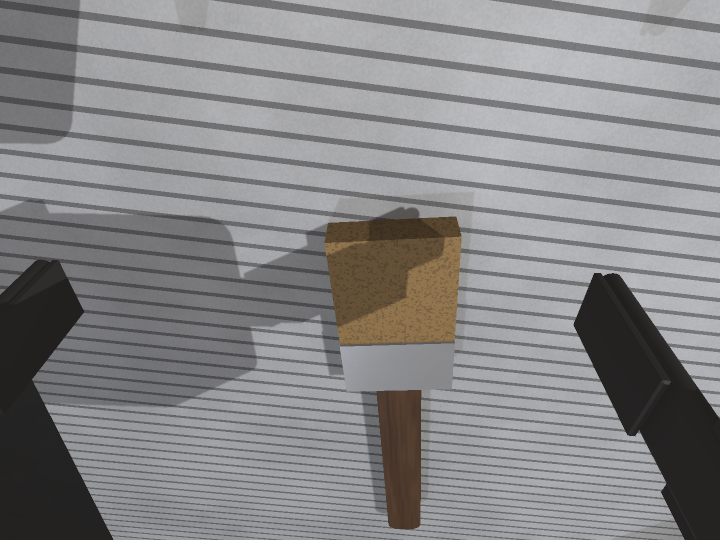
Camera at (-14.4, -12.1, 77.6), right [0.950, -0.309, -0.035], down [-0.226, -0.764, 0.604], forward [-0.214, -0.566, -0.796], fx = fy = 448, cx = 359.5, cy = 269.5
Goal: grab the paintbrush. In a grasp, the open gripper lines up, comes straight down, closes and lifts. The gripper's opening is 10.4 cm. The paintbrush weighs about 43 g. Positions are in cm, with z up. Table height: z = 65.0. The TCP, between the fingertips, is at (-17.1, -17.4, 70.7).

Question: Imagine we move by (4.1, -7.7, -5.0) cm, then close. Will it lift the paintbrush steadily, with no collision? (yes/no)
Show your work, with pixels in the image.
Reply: Open fingertips: (373, 330) and (655, 338)
Their height above the table: 0.7 cm
Way in: a finger hits the paintbrush at (372, 345).
Answer: no

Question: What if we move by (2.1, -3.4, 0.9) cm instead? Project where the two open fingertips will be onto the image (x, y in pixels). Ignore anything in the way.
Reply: (228, 405) and (701, 420)

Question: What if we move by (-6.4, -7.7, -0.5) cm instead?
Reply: (79, 482) and (381, 494)

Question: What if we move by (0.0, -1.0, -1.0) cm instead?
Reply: (123, 290) and (568, 301)
